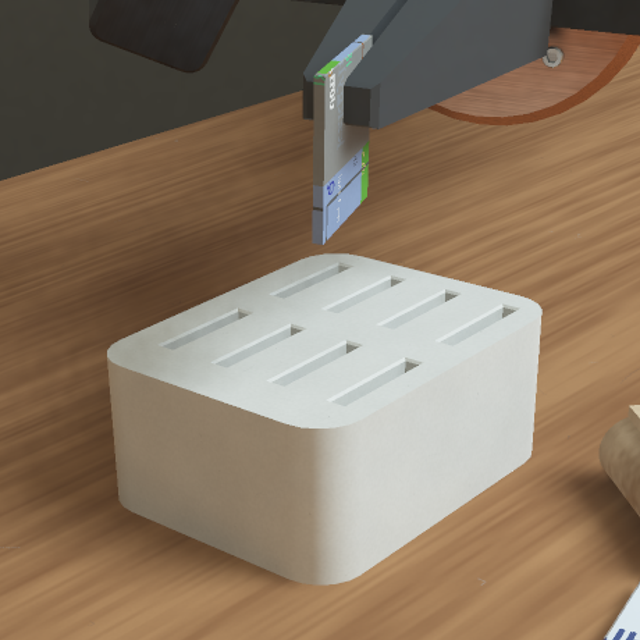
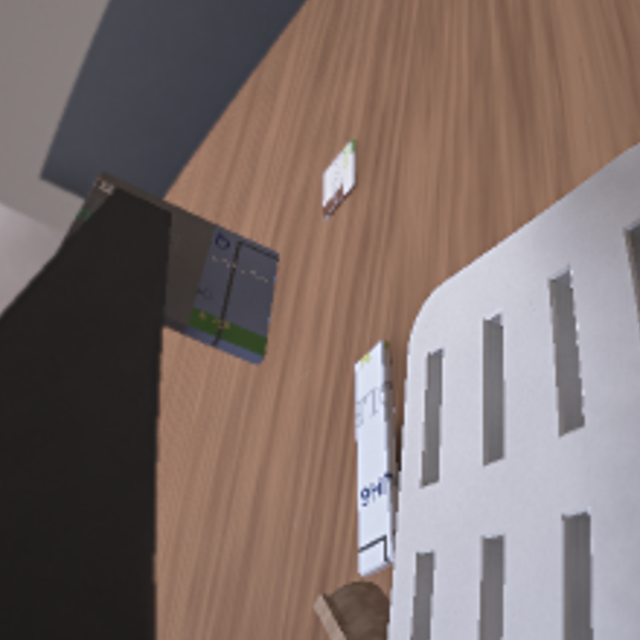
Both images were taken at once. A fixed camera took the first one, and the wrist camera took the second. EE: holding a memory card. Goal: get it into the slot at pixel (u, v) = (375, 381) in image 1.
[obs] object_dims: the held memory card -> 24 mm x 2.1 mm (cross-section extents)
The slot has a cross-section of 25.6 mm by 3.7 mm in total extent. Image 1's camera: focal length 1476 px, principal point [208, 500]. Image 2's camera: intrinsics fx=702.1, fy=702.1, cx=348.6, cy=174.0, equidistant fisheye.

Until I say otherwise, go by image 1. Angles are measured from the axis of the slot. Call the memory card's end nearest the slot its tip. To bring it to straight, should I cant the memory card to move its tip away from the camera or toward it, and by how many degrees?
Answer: Tip toward the camera, 5.6°

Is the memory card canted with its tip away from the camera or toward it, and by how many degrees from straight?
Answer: Tip away from the camera, 5.6°

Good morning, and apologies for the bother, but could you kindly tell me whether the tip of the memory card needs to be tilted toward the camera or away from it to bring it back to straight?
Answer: Toward

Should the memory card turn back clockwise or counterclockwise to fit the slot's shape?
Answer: clockwise

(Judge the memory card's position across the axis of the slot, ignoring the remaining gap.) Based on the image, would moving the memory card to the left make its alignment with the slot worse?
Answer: Yes

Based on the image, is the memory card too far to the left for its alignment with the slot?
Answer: Yes

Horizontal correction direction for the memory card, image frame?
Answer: right

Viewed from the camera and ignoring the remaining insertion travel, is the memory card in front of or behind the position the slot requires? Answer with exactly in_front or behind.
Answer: in_front
